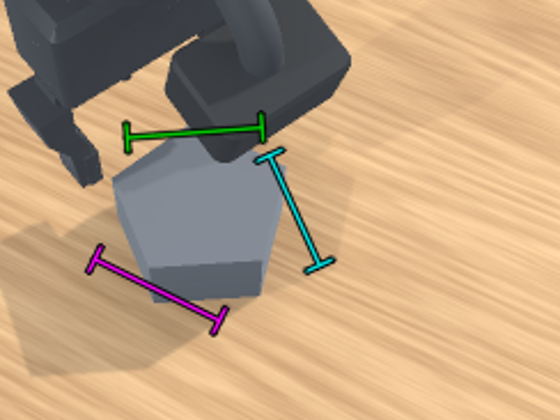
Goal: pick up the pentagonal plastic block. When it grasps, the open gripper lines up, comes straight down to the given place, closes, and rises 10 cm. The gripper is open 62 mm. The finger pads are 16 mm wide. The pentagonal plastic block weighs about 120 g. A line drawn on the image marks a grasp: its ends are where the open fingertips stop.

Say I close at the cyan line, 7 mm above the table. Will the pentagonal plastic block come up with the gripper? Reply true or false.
false
